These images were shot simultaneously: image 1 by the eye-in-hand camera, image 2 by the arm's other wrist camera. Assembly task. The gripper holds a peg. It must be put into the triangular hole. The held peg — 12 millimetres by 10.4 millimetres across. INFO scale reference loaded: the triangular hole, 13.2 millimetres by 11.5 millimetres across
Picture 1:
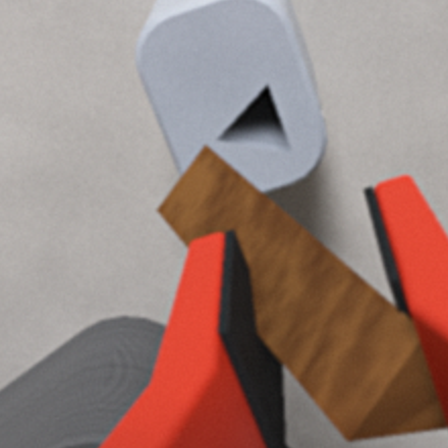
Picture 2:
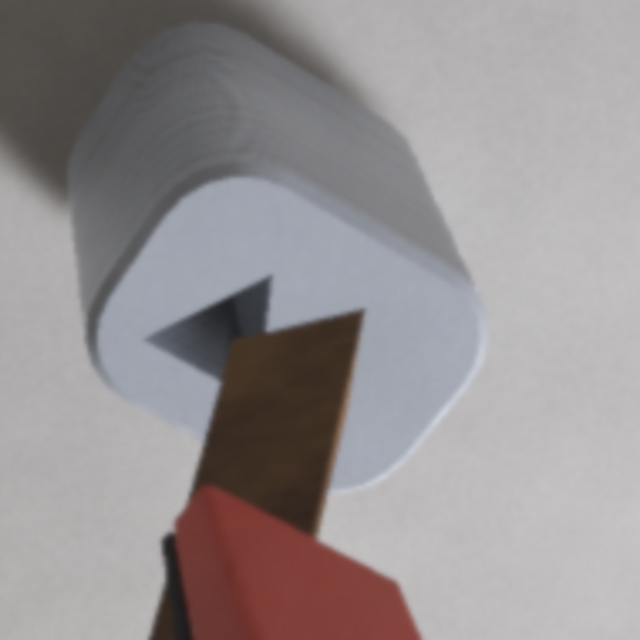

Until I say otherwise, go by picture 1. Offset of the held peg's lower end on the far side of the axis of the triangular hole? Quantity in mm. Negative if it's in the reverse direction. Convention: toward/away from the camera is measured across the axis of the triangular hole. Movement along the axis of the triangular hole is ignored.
+3.7
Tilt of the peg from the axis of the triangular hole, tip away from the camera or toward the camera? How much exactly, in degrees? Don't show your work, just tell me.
5 degrees away
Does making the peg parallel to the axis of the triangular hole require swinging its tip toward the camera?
yes
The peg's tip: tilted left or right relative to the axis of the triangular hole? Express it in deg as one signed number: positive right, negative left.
-23
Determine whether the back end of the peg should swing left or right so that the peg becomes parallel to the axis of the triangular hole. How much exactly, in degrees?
23 degrees left
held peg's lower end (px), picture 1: (198, 188)
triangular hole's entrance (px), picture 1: (259, 126)
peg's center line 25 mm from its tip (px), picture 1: (267, 257)
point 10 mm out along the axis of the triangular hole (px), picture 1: (259, 148)
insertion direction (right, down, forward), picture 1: [-0.03, -0.33, 0.94]
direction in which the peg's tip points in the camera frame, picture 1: [-0.43, -0.26, 0.87]
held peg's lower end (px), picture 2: (314, 353)
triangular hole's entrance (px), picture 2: (224, 339)
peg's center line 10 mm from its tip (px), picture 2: (292, 440)
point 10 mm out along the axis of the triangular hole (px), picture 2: (236, 392)
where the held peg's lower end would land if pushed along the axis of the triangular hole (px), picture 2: (285, 258)
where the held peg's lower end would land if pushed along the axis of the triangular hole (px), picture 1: (205, 142)
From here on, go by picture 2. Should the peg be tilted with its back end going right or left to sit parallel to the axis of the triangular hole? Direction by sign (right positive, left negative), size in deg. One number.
+21
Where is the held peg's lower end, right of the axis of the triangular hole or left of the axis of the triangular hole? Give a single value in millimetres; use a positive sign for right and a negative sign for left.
+7.2
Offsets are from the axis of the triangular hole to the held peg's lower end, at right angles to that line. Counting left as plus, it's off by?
-7.2 mm
